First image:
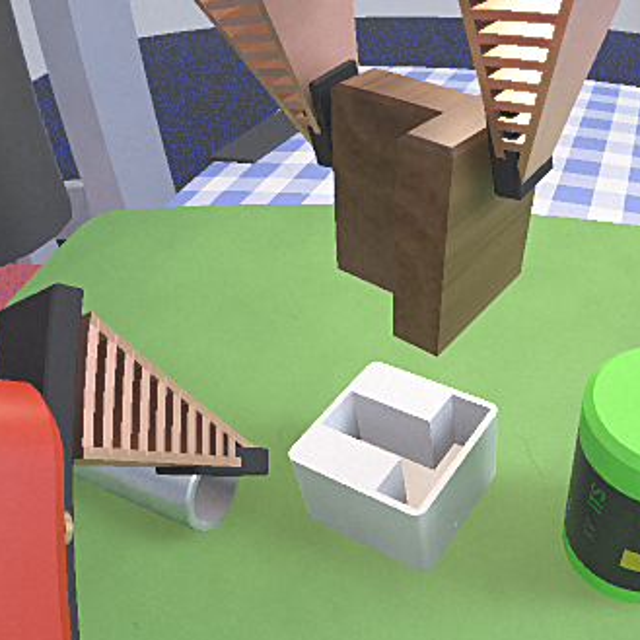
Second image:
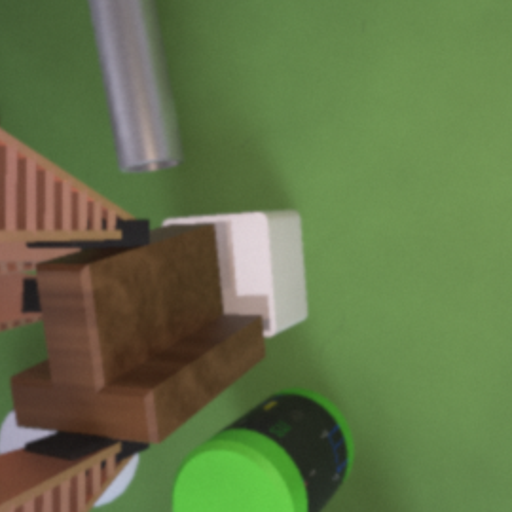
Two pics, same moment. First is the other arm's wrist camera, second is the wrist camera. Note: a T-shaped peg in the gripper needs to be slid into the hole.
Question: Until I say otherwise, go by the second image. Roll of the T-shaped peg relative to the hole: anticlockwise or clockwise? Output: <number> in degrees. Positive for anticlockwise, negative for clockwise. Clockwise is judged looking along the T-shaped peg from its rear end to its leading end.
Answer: -2.7
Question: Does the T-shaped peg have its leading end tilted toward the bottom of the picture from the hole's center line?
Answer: no
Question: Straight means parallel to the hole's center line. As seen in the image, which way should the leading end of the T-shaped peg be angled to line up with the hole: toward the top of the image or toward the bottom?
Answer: bottom
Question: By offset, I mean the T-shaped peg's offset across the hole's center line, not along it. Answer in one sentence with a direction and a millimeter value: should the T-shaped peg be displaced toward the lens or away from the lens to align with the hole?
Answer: It should be displaced 16.3 mm away from the lens.
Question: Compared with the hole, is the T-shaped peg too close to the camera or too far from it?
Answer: Too close
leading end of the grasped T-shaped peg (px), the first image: (415, 285)
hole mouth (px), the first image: (393, 430)
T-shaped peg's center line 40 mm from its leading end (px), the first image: (423, 130)
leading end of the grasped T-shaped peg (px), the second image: (202, 287)
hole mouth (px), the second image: (217, 276)
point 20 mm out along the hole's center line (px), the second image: (181, 285)
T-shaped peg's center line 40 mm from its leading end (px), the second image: (98, 339)
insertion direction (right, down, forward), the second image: [0.33, -0.04, 0.94]
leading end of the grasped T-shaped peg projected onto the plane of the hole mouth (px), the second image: (261, 271)
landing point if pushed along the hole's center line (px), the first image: (424, 388)
